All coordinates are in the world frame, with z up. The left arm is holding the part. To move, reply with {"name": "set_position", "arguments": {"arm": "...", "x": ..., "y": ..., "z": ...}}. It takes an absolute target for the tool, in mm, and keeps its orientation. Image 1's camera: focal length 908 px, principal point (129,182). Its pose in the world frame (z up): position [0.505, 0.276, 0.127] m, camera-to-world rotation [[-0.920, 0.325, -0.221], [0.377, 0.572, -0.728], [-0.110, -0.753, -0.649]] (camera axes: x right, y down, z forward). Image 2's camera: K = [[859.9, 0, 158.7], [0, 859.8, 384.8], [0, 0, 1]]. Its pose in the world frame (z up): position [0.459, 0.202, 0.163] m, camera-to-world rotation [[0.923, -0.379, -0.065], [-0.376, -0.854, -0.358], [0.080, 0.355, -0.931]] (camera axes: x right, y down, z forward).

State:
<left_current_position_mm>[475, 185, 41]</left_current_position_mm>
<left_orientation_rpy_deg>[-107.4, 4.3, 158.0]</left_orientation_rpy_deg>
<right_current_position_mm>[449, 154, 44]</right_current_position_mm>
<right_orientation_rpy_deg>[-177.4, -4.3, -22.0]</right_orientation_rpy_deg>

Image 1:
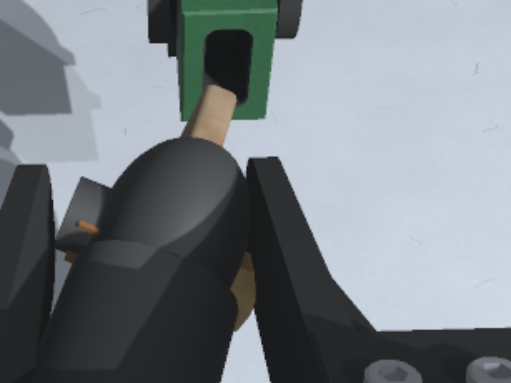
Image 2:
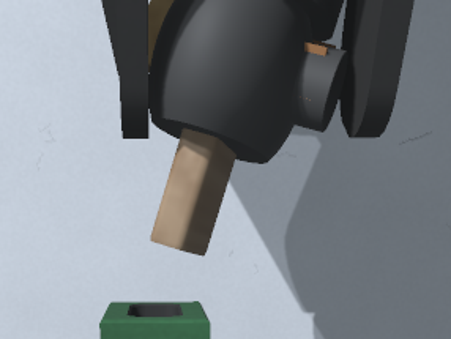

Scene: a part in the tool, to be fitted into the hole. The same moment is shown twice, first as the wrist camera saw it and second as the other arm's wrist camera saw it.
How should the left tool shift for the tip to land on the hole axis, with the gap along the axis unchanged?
{"name": "set_position", "arguments": {"arm": "left", "x": 472, "y": 187, "z": 42}}
